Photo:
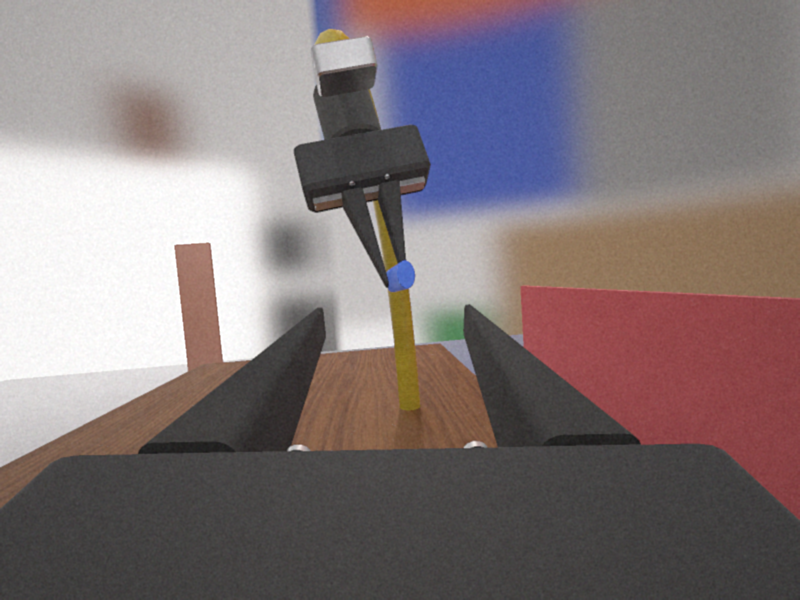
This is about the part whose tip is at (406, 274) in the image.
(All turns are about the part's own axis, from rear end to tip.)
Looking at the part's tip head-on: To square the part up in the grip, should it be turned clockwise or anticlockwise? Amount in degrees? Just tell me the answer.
Anticlockwise, 9°
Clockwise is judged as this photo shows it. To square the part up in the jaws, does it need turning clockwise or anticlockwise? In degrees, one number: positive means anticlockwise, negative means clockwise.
9
